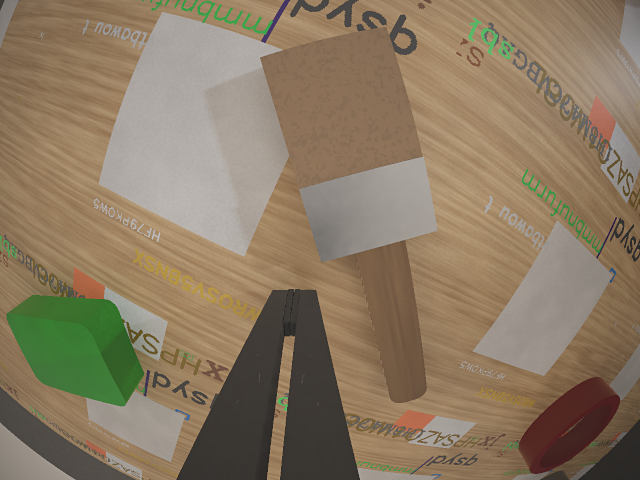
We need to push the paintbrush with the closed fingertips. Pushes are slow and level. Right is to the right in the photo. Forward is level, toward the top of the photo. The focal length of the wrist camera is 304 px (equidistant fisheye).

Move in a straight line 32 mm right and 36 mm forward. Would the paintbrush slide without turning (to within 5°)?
Yes

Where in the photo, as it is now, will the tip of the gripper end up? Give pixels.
(382, 204)

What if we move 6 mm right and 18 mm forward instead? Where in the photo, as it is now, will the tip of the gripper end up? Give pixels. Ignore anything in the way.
(309, 252)

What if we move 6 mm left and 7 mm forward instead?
(279, 278)

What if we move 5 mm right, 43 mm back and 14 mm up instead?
(308, 397)

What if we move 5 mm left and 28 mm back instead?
(285, 351)

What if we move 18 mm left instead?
(248, 294)

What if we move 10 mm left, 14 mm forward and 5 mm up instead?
(265, 267)
